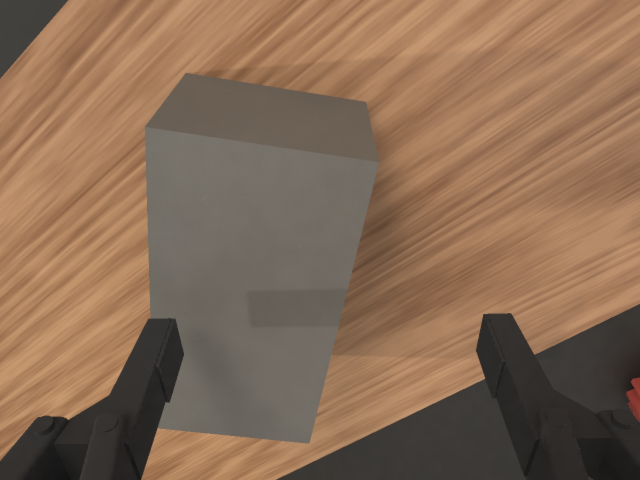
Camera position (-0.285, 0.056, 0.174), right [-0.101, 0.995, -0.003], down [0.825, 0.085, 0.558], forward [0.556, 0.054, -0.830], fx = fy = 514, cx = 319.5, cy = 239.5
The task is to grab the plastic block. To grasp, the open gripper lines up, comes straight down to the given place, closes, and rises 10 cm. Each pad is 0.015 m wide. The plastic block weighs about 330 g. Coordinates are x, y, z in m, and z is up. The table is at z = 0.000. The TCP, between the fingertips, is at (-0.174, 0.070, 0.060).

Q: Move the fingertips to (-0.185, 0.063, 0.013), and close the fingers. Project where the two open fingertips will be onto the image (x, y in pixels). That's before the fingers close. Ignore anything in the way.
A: (188, 223) and (435, 219)

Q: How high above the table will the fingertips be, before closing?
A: 0.013 m

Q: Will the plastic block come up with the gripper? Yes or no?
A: No

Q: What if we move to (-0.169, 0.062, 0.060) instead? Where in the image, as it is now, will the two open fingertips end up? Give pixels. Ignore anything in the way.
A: (155, 346) and (450, 342)
